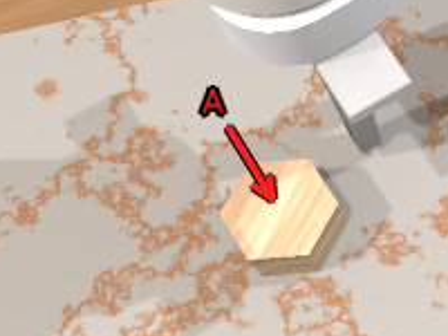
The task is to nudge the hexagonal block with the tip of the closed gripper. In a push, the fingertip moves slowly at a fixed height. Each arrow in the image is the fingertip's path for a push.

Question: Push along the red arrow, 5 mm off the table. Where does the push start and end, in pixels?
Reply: From [229, 128] to [271, 197]

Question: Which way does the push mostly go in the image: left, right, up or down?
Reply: down

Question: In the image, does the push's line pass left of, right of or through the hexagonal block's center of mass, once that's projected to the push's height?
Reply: Through it

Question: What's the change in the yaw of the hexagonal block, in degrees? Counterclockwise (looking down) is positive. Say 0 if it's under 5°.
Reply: 0
